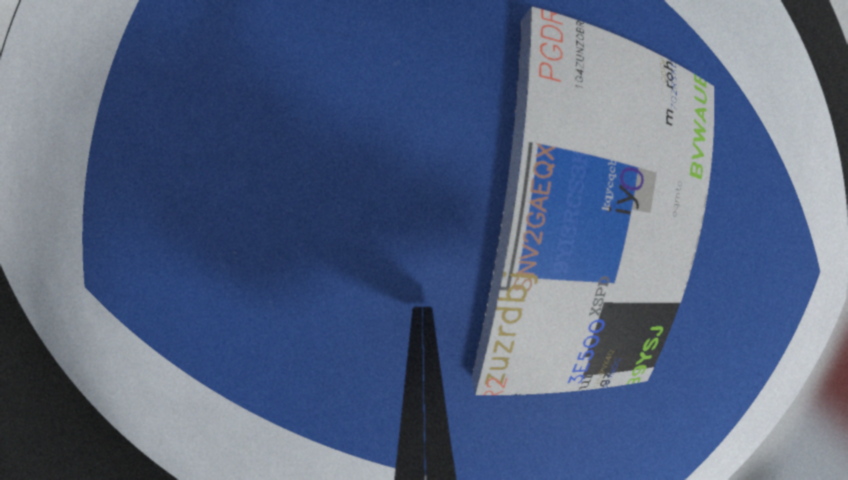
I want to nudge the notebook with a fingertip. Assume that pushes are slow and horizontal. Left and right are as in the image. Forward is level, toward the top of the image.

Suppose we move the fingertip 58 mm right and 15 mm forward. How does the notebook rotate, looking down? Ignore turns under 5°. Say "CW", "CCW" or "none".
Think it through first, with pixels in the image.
The push goes from [422, 311] to [568, 272].
In the image, it goes mostly right.
The center of mass is at [617, 229].
The push's line passes below the center of mass.
Pushing right, below the center of mass, turns it counterclockwise.
Answer: CCW
